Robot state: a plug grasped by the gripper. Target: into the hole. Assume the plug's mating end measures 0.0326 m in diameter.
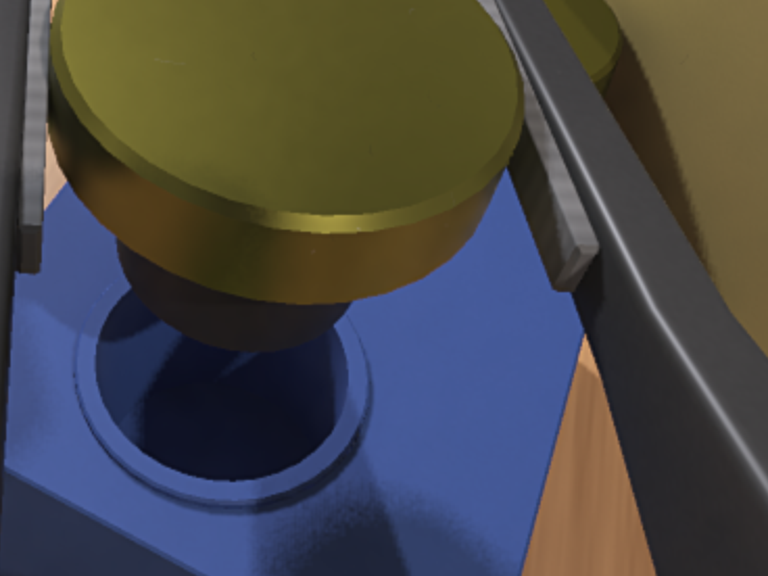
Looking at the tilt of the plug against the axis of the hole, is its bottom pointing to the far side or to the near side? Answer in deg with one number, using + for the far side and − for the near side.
+1

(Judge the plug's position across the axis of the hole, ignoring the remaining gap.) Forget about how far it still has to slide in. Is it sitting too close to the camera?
Yes

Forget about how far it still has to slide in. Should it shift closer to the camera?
No

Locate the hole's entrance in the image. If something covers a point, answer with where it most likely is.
(220, 361)

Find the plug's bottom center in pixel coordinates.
(237, 244)

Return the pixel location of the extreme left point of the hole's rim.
(96, 346)

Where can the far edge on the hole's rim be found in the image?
(228, 261)

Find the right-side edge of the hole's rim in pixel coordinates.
(348, 376)

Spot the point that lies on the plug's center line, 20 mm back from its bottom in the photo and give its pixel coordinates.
(266, 123)

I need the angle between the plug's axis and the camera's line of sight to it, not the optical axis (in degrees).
39°

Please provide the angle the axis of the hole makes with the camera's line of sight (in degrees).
34°

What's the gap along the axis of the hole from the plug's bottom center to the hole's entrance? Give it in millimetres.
27 mm

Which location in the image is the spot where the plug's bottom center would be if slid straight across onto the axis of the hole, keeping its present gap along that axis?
(230, 226)

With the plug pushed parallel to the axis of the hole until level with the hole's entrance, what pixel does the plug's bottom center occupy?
(226, 378)
